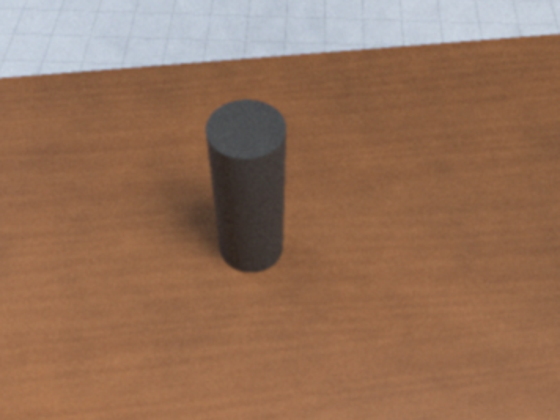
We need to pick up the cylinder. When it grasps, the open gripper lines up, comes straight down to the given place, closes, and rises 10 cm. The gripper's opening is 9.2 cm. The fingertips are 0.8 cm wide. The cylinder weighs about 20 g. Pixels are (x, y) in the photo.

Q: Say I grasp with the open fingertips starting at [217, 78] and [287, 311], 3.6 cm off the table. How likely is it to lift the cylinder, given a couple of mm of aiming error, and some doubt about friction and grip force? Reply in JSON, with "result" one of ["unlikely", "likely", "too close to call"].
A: {"result": "likely"}
